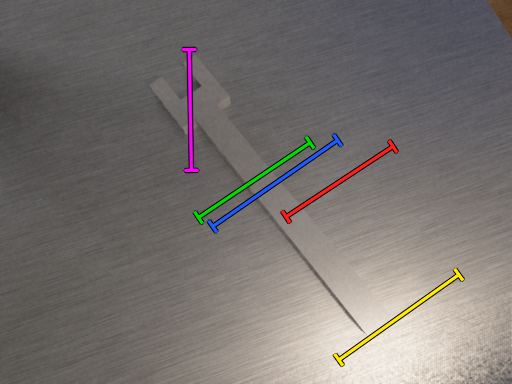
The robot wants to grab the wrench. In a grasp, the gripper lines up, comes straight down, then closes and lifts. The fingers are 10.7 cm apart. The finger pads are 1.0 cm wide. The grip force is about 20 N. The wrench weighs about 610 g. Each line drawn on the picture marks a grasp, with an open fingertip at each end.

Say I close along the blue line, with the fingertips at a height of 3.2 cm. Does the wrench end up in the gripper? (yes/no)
no
